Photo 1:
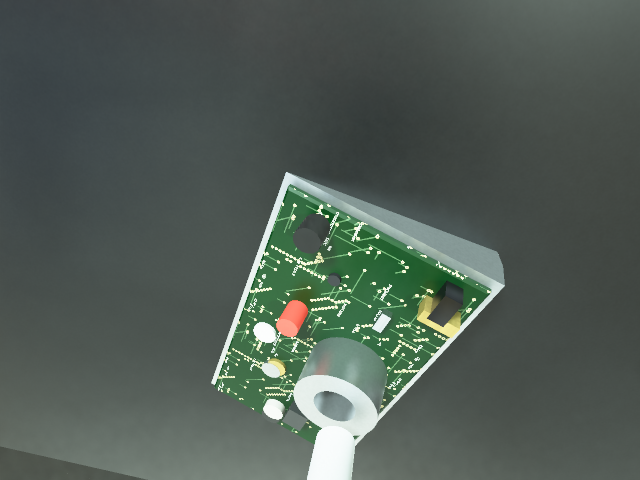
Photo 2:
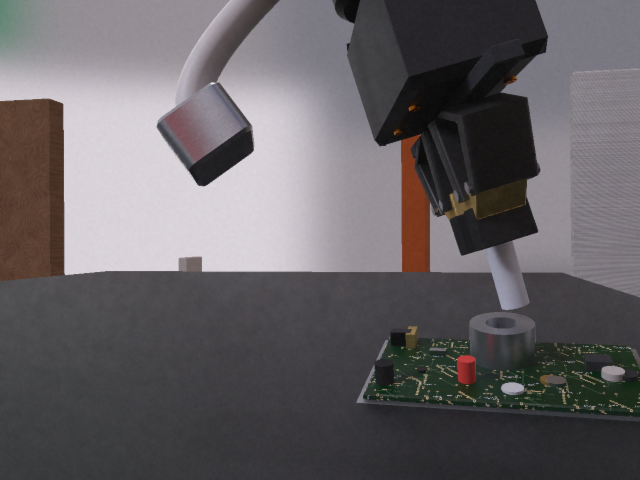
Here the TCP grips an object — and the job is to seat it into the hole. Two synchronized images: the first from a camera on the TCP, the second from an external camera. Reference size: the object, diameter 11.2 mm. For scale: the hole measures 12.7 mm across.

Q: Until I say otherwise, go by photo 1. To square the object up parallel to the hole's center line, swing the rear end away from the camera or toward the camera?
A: Away

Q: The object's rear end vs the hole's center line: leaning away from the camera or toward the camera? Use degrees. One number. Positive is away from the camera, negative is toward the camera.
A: -13

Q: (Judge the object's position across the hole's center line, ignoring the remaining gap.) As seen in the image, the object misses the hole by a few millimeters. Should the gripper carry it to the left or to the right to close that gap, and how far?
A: To the left, 3.5 mm

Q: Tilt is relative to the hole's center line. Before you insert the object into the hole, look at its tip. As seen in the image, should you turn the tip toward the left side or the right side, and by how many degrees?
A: The right side, 6 degrees

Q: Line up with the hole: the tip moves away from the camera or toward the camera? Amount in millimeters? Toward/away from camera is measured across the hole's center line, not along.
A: Toward, 6.1 mm

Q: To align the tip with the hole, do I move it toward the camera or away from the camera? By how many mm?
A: Toward, 6.1 mm
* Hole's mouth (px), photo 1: [334, 406]
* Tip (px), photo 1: [335, 441]
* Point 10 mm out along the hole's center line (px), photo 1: [323, 437]
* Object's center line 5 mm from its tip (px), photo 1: [333, 456]
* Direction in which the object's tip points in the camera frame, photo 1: [0.17, -0.32, 0.93]
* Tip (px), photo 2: [515, 304]
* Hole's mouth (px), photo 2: [501, 322]
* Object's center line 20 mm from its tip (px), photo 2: [502, 257]
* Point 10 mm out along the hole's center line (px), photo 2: [501, 299]
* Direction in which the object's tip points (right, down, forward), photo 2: [0.29, 0.95, 0.09]
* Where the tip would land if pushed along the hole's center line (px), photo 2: [515, 319]
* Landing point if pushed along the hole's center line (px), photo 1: [341, 422]
